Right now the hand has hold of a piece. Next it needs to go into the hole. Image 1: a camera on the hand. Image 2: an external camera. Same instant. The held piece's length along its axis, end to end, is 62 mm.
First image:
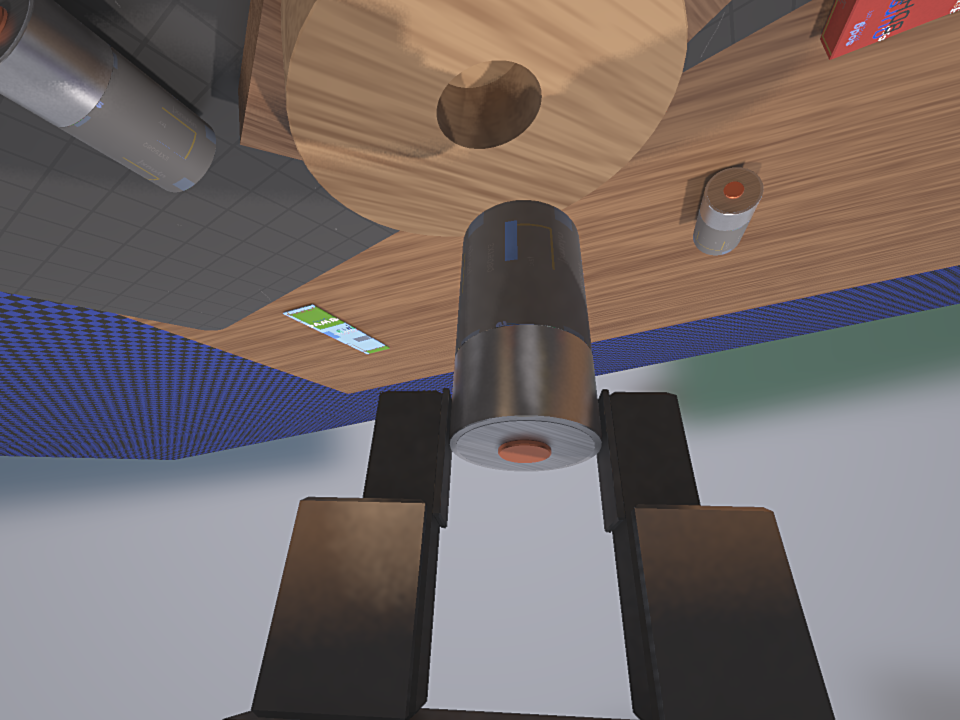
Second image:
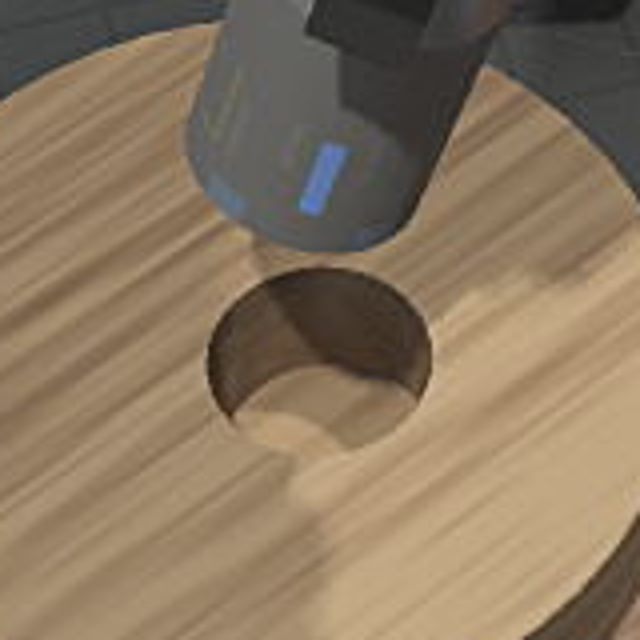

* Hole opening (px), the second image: (319, 359)
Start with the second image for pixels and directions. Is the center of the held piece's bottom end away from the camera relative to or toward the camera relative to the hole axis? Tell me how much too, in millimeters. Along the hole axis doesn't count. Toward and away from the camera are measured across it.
Toward, 1 mm
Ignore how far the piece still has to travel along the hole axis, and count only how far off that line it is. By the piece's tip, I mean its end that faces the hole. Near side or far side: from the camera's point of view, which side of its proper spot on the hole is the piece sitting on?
Near side
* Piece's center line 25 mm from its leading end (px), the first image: (521, 316)
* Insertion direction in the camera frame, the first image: [-0.16, -0.96, 0.25]
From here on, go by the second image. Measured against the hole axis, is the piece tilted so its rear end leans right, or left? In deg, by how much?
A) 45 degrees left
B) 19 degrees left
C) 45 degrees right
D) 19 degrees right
D
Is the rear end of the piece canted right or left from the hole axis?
Right
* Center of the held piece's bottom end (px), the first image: (520, 246)
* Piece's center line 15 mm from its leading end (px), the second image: (334, 85)
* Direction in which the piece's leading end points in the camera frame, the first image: [0.04, -0.86, 0.51]
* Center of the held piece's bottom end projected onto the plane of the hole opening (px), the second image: (323, 363)
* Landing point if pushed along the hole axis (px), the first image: (490, 107)
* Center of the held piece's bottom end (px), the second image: (303, 161)
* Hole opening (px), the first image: (489, 109)
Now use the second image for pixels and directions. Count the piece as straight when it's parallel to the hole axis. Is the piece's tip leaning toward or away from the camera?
It's leaning toward the camera.
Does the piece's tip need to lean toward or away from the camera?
It needs to lean away from the camera.
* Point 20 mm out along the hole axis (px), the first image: (500, 162)
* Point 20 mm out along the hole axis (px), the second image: (311, 282)
